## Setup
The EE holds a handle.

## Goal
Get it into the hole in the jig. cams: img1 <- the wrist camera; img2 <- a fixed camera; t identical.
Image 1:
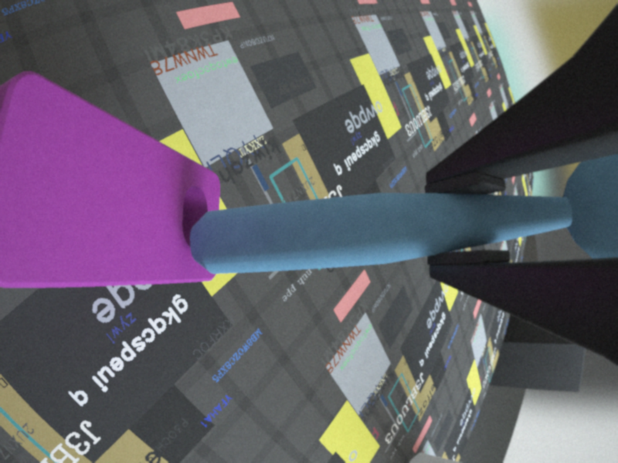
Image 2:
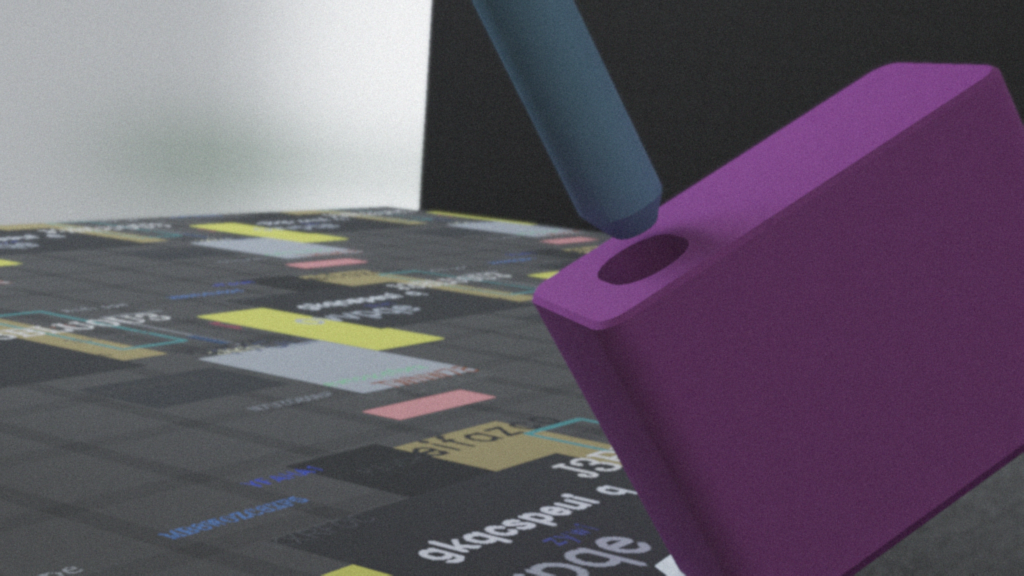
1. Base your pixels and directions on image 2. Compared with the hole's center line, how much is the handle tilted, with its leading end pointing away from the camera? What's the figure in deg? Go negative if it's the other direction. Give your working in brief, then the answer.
If it were straight, the handle would be seen about 73° from end-on
It's seen about 69° from end-on
Its back end leans 73 - 69 = 4° towards the camera, so its leading end points away from the camera
Answer: 4
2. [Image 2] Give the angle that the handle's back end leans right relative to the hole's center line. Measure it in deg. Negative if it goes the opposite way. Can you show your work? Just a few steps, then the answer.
Leading end at [632, 225]
30 mm back along its center line: [535, 26]
If it were straight, that would be at [529, 26]
The difference has a component of 4.4 px right
At about 7.9 px/mm, that's 4.4 / 7.9 = 0.6 mm
Its back end leans asin(0.6 / 30) = 1° that way, so its leading end points left
Answer: 1
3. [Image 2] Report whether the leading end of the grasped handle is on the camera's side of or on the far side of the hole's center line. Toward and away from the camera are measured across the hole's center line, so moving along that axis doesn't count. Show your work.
Image 2: leading end at [632, 225], hole at [642, 259]
Image 1: leading end at [197, 243], hole at [195, 217]
Let g be the gap along the axis, d the offset away from image 2's camera, and s the offset to the right in image 2
s ≈ 0.9 mm
In image 2 it looks 4.5 mm out along the axis: 0.95 g + 0.31 d = 4.5
In image 1 it looks 5.8 mm across the axis (down is positive): 0.89 d - 0.45 s = 5.8
Solving: g = 2.5 mm, d = 7.0 mm
Answer: Far side
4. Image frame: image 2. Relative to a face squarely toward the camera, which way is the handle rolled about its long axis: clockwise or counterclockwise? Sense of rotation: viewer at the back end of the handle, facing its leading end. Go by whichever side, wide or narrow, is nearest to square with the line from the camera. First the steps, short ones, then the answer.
Across its leading end, its midline runs from [614, 237] to [651, 214]
Square to the camera, that would run from [612, 236] to [653, 215]
So it's rolled about 19° counterclockwise
Answer: Counterclockwise
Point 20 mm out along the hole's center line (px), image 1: [276, 214]
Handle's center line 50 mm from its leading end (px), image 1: [432, 223]
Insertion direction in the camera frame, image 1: [-0.98, 0.02, 0.20]
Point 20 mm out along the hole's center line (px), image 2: [573, 124]
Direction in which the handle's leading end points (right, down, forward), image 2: [0.44, 0.83, 0.35]
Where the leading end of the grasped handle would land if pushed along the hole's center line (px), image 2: [640, 241]
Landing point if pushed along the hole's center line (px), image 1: [188, 243]
